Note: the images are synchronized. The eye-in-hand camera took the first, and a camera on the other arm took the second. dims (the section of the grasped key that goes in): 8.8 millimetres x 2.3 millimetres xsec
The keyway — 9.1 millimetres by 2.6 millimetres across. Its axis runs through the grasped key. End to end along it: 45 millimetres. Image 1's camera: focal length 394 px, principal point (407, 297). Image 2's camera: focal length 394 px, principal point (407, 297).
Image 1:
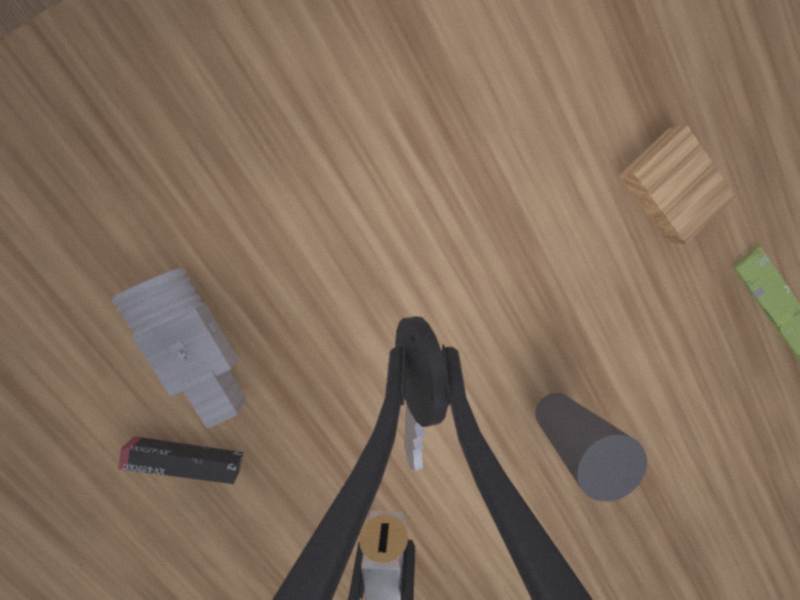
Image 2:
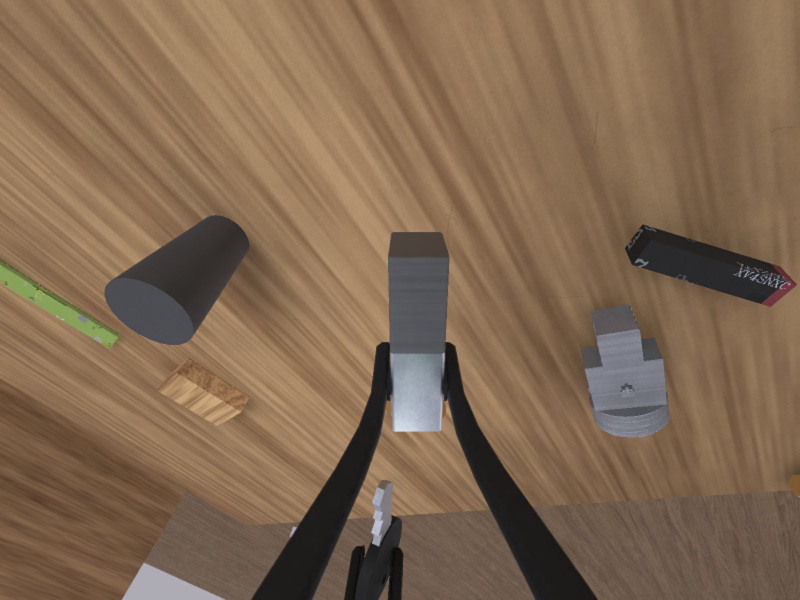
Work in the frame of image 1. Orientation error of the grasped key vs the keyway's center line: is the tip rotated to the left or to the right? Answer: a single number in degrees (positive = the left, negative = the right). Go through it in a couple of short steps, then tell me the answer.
Tip at (412, 464)
30 mm back along its center line: (418, 378)
If it were straight, that would be at (412, 377)
The difference has a component of 5.8 px to the right
At about 4.15 px/mm, that's 5.8 / 4.15 = 1.4 mm
Its tail end leans asin(1.4 / 30) = 3° that way, so its tip points to the left
So: 3
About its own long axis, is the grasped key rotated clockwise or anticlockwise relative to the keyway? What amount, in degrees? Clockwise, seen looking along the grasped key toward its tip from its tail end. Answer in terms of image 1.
Anticlockwise, 23°
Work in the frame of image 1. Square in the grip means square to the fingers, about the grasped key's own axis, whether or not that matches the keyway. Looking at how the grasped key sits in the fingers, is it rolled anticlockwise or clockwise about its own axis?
Anticlockwise
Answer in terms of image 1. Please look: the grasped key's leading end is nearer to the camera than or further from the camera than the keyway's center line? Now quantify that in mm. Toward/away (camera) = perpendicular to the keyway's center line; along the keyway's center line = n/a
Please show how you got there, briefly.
Image 1: tip at (412, 464), keyway at (383, 537)
Image 2: tip at (382, 485), keyway at (415, 406)
Let g be the gap along the axis, d the offset away from image 1's camera, and s the offset to the right in image 1
s ≈ 9.2 mm
In image 1 it looks 16.4 mm out along the axis: 0.52 g + 0.85 d - 0.05 s = 16.4
In image 2 it looks 21.4 mm out along the axis: 0.77 g - 0.64 d - 0.05 s = 21.4
Solving: g = 29.7 mm, d = 1.6 mm
So: Further, 1.6 mm
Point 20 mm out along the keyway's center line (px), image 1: (381, 494)
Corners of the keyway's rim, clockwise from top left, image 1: (381, 522), (389, 523), (386, 553), (377, 552)
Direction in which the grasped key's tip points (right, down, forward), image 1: [-0.04, 0.88, 0.47]
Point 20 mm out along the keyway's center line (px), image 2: (415, 466)
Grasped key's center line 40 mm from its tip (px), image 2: (380, 575)
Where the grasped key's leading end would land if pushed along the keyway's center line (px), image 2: (379, 399)
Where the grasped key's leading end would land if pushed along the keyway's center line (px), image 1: (413, 530)
